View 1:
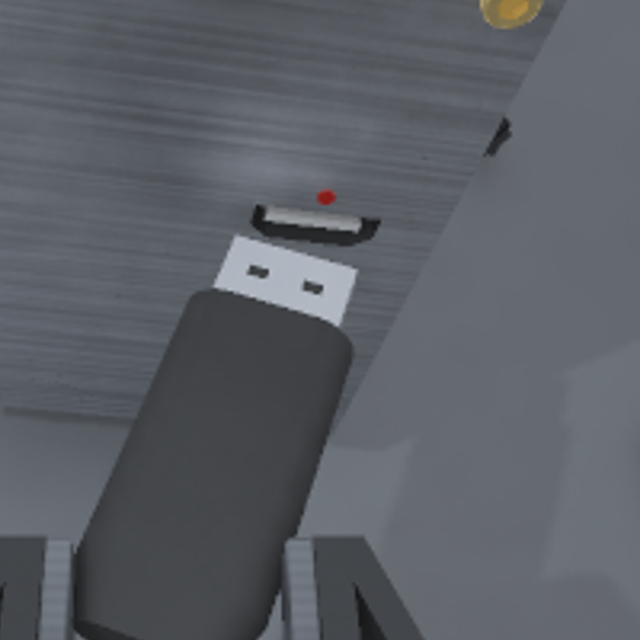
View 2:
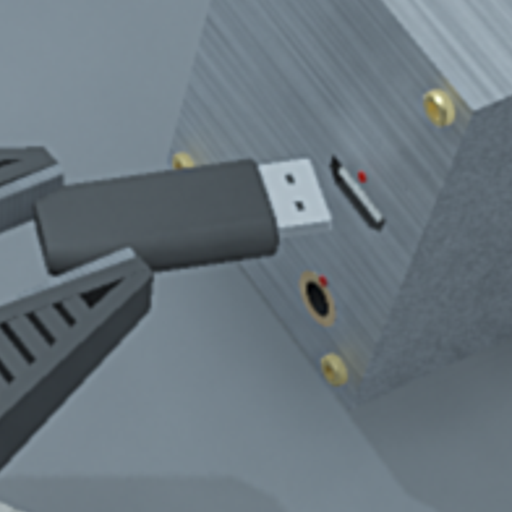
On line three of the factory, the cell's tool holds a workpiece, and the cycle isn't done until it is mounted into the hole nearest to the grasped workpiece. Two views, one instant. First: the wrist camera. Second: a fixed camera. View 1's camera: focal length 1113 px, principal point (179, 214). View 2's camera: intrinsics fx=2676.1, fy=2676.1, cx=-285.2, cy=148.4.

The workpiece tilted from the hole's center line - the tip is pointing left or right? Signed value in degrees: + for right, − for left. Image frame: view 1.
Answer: 21
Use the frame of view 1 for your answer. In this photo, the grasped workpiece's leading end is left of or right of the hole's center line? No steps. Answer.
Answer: Left
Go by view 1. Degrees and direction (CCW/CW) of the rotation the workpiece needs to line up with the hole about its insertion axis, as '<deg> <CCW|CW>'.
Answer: 10 CW
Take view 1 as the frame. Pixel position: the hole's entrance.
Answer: (313, 227)
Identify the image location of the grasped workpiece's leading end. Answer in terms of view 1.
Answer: (295, 262)
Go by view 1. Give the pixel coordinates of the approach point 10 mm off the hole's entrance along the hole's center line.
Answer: (320, 296)
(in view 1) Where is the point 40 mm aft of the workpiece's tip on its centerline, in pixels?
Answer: (168, 592)
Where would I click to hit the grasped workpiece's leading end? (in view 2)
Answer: (320, 198)
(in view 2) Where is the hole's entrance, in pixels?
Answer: (355, 196)
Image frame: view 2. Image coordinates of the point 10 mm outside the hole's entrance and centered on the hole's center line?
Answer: (304, 217)
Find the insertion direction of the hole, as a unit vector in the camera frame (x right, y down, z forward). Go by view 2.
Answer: [0.89, -0.34, 0.29]
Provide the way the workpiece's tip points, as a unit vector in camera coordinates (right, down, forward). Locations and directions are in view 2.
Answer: [0.99, -0.14, 0.01]
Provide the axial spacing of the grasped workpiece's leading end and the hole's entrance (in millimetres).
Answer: 5.2 mm
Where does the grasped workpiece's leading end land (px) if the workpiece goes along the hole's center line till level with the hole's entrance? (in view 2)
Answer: (346, 187)
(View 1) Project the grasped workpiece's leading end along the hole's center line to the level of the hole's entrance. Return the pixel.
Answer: (291, 227)
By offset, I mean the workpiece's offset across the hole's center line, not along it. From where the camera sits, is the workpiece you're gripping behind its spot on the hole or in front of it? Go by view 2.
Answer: Behind
